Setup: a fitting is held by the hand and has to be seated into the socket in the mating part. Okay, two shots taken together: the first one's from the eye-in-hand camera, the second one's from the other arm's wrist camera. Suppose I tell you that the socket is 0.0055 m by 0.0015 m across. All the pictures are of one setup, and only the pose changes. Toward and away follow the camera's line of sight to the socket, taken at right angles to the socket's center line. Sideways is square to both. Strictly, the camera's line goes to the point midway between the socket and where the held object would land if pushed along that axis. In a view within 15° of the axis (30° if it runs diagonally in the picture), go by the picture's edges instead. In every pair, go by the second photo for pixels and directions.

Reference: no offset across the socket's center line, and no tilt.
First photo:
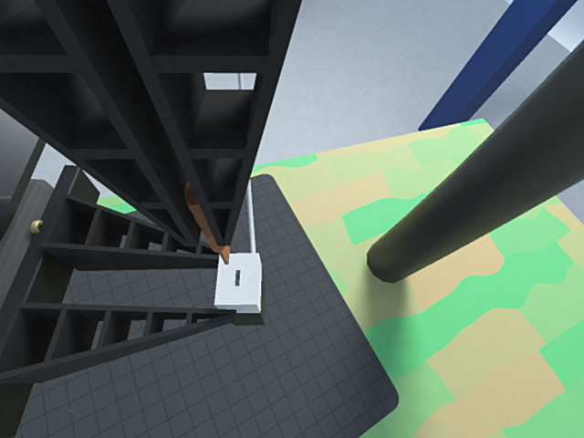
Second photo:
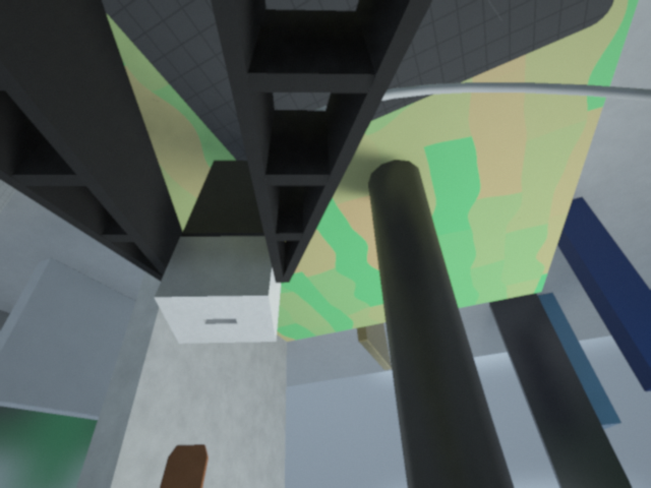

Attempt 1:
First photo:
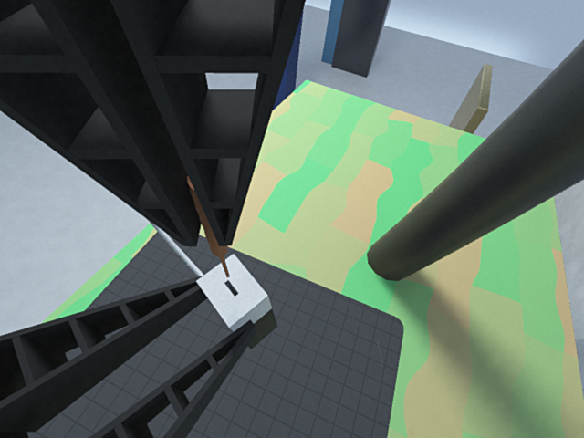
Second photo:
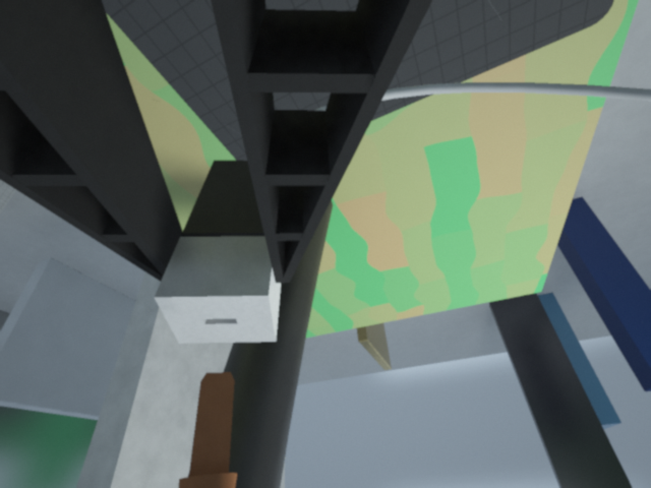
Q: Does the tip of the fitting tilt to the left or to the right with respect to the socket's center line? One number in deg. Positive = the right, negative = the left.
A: -7

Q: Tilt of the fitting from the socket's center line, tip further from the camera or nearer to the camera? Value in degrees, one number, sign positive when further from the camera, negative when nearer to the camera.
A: -6

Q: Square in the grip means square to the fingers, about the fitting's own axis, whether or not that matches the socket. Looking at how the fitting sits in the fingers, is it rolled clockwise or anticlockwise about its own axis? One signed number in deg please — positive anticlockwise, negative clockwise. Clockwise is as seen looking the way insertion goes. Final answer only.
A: 24
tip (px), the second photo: (218, 373)
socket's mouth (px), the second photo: (220, 321)

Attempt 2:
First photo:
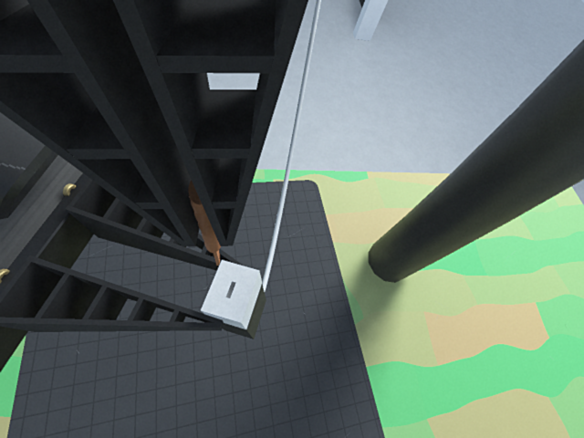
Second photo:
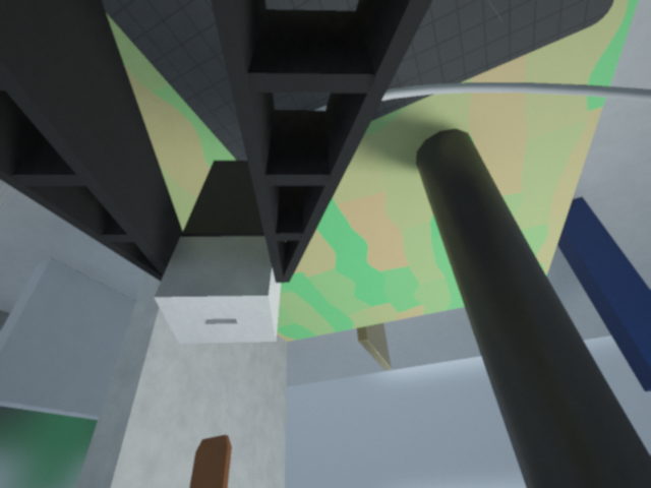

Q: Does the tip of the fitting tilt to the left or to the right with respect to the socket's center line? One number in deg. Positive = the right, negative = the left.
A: -3

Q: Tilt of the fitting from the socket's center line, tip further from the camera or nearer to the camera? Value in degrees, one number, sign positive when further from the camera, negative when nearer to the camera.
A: -5

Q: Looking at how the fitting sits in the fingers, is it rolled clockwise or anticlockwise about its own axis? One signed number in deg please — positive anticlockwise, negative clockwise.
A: 10
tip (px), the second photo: (215, 437)
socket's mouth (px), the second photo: (220, 321)

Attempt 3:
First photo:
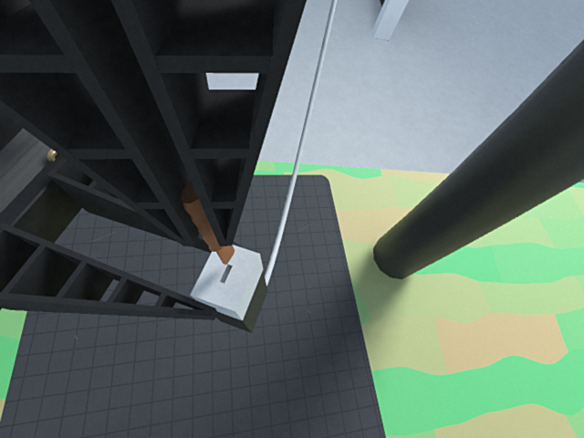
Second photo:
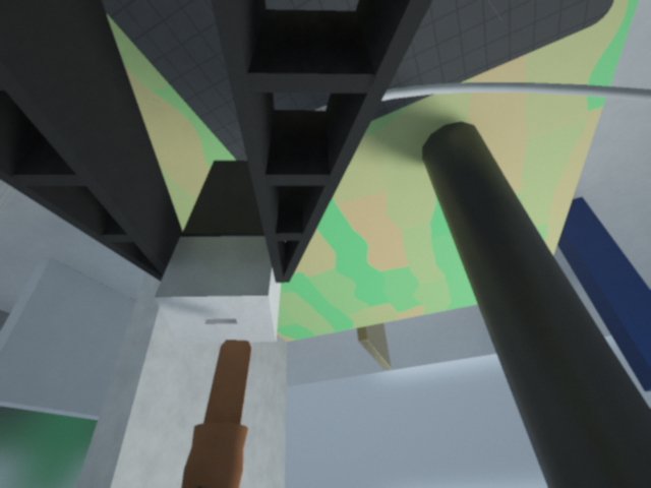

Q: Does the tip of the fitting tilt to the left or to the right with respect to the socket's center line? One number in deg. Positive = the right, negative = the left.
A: 0

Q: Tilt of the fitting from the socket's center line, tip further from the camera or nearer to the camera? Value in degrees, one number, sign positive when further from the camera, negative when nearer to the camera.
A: 1

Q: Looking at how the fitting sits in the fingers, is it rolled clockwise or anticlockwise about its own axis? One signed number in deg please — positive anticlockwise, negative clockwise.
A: -28
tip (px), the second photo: (237, 340)
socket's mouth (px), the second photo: (220, 321)

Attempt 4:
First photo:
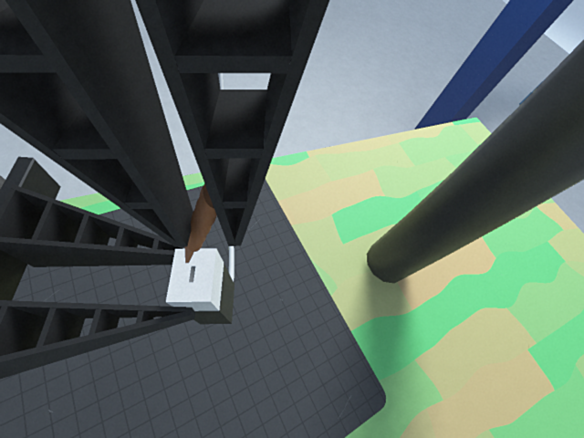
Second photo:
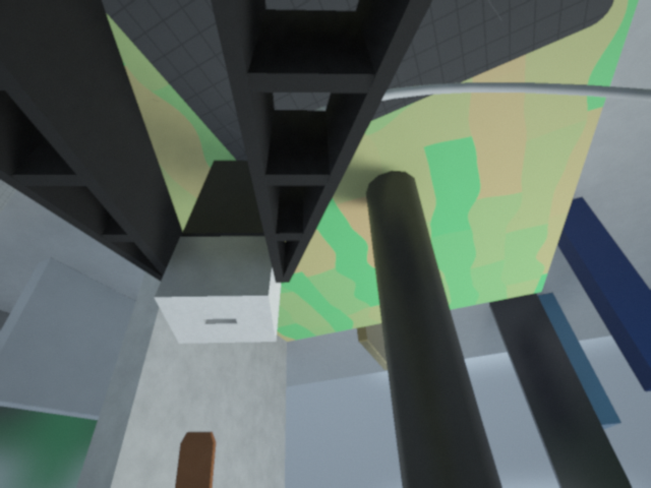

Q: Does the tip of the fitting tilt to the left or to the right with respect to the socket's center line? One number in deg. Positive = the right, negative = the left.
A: -8

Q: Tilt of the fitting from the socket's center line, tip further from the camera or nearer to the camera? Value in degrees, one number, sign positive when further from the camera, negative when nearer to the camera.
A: -23

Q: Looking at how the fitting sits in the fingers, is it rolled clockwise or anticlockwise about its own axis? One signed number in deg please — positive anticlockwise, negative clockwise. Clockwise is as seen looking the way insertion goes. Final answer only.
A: 11
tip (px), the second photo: (199, 431)
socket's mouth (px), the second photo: (220, 321)

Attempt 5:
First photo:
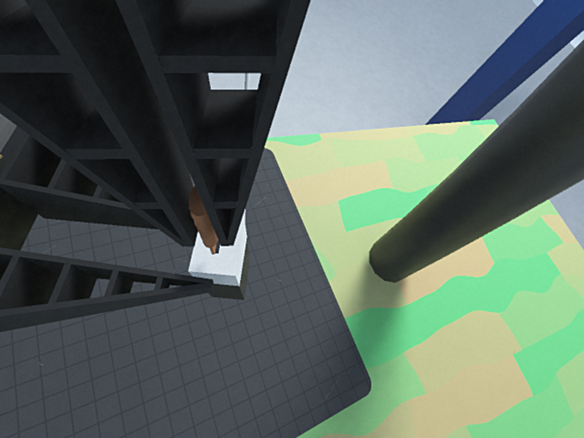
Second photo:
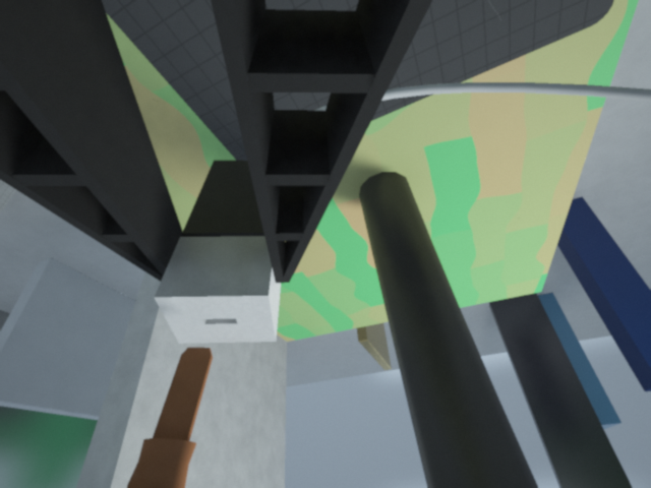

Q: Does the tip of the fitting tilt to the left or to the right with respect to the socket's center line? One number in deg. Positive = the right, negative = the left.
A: 2

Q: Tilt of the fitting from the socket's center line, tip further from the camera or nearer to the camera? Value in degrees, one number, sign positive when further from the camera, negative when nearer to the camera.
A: -6

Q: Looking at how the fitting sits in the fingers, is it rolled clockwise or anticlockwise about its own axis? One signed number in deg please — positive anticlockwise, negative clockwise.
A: -2
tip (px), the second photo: (199, 348)
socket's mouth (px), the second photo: (220, 321)
